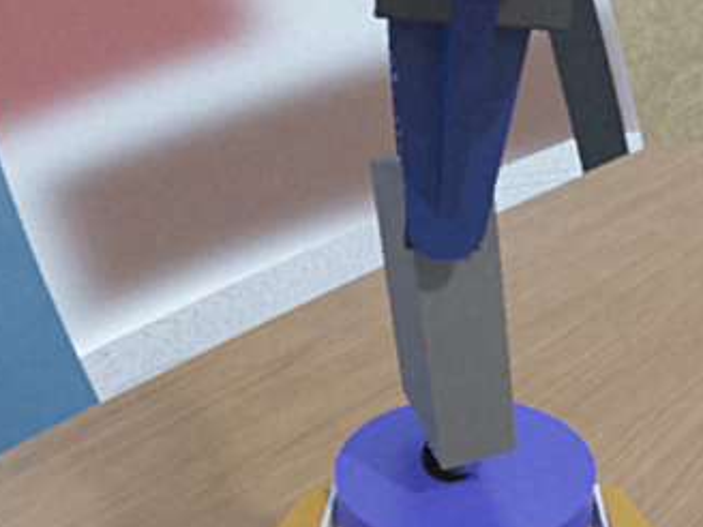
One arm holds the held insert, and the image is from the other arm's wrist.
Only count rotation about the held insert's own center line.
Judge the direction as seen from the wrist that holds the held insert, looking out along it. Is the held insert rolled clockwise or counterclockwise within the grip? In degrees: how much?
counterclockwise, 9.9°
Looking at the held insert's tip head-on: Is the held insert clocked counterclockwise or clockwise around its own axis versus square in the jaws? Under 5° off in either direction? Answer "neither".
clockwise
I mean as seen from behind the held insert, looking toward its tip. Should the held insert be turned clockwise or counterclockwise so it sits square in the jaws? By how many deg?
clockwise, 9.9°
